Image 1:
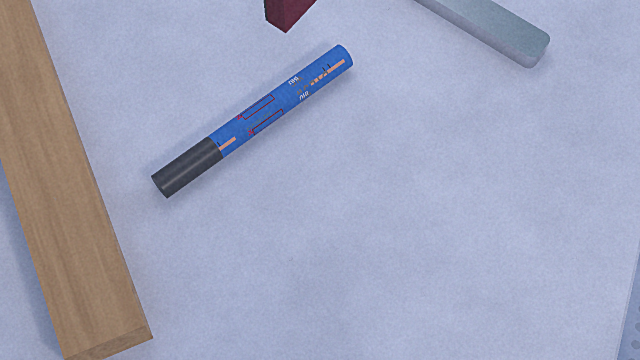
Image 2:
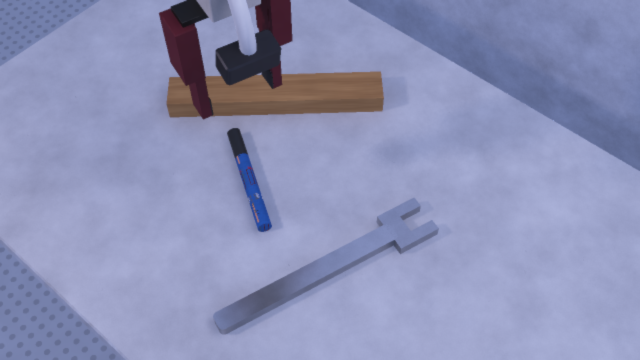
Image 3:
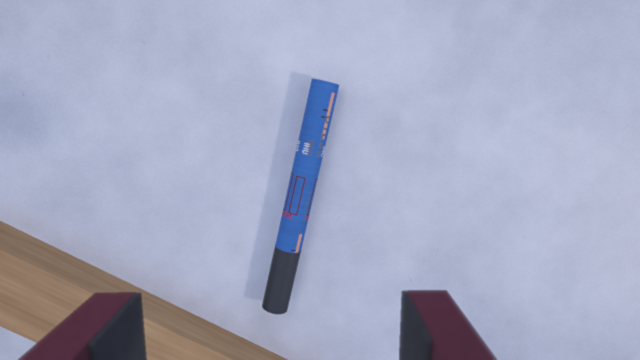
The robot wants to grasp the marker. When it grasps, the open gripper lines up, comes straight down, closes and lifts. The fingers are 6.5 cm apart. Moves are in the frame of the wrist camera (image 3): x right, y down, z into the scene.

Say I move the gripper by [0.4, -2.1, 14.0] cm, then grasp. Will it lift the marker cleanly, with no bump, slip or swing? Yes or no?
Yes

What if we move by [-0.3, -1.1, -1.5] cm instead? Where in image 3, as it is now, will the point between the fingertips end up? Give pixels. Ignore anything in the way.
[251, 308]

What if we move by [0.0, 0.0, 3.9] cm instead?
[285, 291]

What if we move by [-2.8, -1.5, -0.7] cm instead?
[154, 281]

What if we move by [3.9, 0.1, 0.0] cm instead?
[425, 337]

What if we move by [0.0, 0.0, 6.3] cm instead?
[290, 275]

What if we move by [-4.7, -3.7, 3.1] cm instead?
[141, 187]
